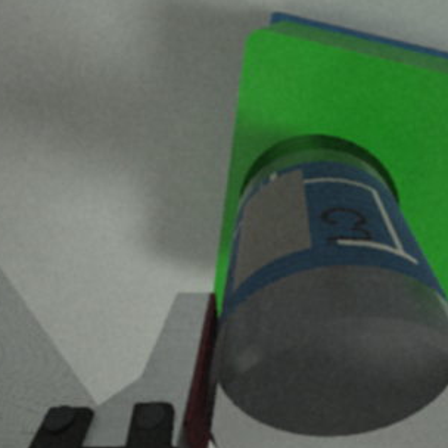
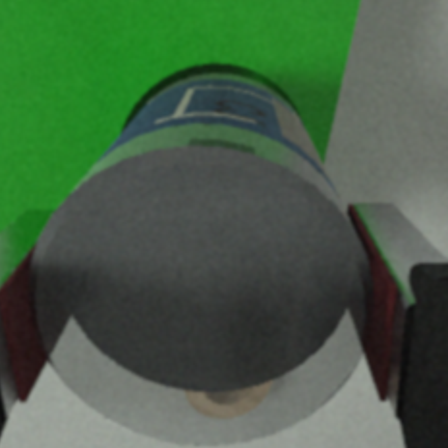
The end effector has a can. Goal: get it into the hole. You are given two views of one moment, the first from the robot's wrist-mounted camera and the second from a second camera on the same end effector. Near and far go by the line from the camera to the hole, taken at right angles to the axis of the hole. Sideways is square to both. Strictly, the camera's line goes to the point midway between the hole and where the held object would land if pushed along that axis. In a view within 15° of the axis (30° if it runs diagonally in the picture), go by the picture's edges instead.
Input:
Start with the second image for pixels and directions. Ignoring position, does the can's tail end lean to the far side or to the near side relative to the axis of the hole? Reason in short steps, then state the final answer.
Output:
Leading end at [218, 168]
50 mm back along its center line: [209, 235]
If it were straight, that would be at [254, 236]
The difference has a component of 19.2 px to the near side
At about 3.96 px/mm, that's 19.2 / 3.96 = 4.8 mm
Its tail end leans asin(4.8 / 50) = 6° that way, so its leading end points to the far side
Final answer: Near side
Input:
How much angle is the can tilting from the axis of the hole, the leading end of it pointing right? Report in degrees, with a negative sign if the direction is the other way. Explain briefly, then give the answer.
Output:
Leading end at [218, 168]
50 mm back along its center line: [209, 235]
If it were straight, that would be at [254, 236]
The difference has a component of 38.7 px left
At about 4.44 px/mm, that's 38.7 / 4.44 = 8.7 mm
Its tail end leans asin(8.7 / 50) = 10° that way, so its leading end points right
Final answer: 10
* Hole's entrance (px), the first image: [317, 212]
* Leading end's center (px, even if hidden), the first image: [315, 221]
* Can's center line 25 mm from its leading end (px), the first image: [321, 260]
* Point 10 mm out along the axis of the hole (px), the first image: [314, 225]
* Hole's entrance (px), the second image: [214, 161]
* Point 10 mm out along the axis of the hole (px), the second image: [220, 171]
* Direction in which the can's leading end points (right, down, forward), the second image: [0.03, -0.36, 0.93]
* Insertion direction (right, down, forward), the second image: [-0.17, -0.36, 0.92]
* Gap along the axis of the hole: 7.0 mm
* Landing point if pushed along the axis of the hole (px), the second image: [214, 161]
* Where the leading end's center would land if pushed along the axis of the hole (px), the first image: [317, 212]
